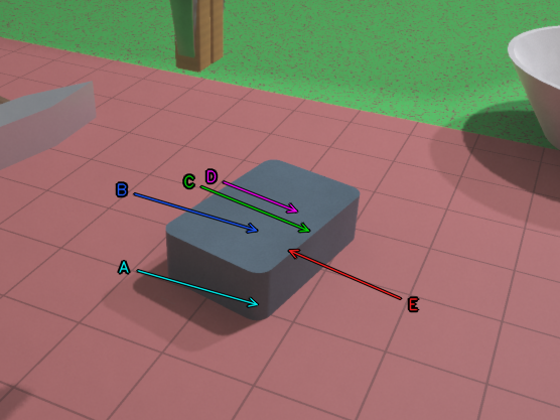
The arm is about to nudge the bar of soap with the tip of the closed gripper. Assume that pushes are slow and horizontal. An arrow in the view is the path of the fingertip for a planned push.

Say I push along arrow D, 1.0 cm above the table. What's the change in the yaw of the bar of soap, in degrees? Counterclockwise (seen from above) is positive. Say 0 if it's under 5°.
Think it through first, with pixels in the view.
The push goes from (223, 182) to (296, 211).
In the view, it goes mostly right.
The center of mass is at (266, 231).
The push's line passes above the center of mass.
Pushing right, above the center of mass, turns it clockwise.
Answer: -28
